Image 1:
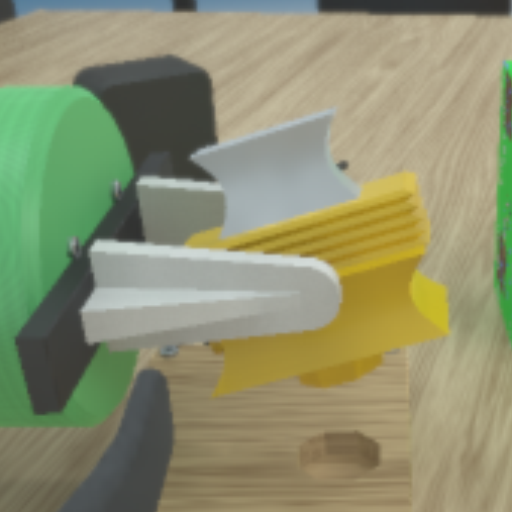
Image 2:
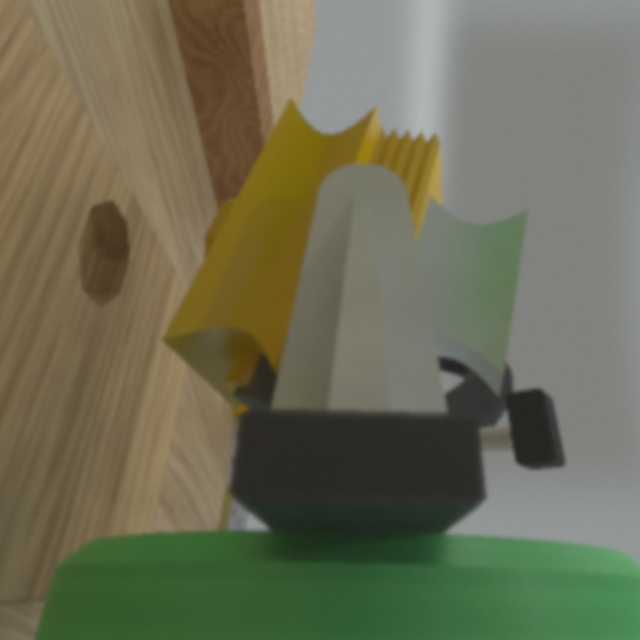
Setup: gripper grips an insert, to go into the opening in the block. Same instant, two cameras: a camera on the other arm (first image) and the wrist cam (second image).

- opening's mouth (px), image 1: x=339, y=454
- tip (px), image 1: x=344, y=368
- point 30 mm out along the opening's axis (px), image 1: x=333, y=353
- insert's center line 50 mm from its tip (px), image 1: x=276, y=169
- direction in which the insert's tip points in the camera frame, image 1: [0.30, 0.89, 0.35]
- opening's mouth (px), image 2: x=106, y=252
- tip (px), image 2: x=231, y=245
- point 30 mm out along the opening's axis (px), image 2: x=249, y=255
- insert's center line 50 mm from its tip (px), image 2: x=467, y=289
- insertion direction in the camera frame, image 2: [-1.00, -0.02, 0.01]
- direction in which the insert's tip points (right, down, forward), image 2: [-0.95, -0.15, 0.28]
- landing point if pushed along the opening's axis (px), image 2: x=110, y=243
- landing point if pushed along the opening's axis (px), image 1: x=348, y=454
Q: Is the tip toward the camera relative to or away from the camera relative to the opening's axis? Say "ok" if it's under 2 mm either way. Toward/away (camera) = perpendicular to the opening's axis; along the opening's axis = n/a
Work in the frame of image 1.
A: ok
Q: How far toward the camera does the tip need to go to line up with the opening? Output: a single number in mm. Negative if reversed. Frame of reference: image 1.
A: -0.3
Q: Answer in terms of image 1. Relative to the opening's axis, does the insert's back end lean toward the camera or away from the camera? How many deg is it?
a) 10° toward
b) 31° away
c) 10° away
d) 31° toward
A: c
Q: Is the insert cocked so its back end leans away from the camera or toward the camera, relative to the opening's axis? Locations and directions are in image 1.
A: away
